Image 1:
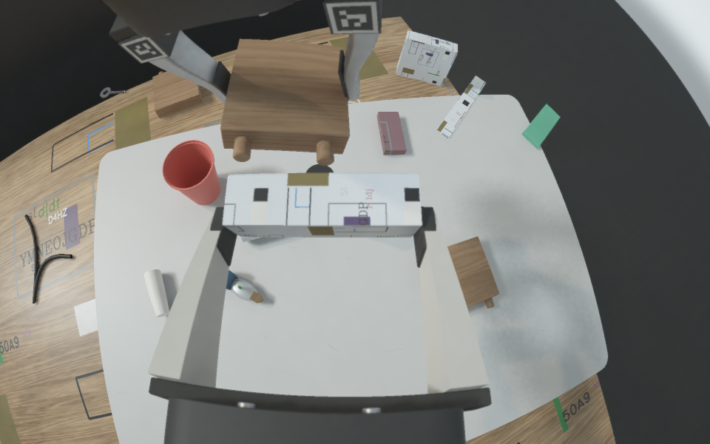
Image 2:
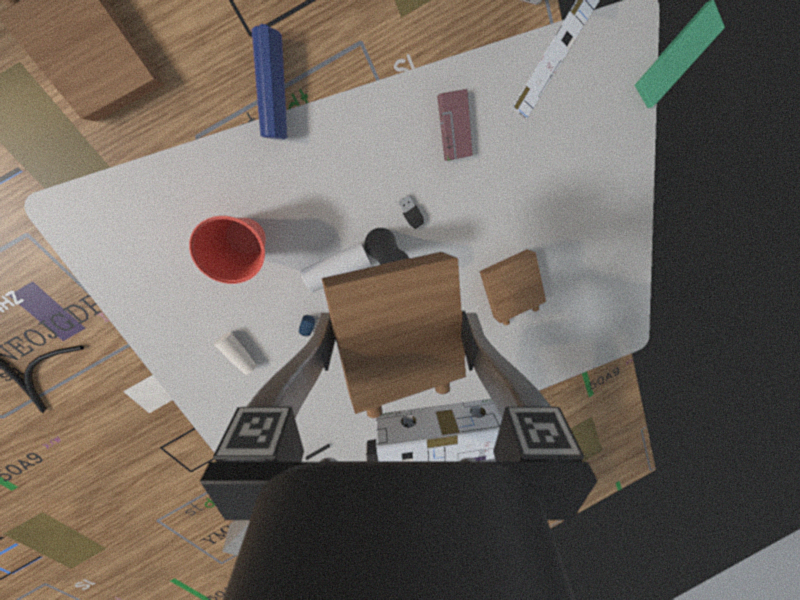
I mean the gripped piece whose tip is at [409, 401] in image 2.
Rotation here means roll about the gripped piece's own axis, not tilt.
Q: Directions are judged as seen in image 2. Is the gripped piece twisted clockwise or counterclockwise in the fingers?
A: Counterclockwise
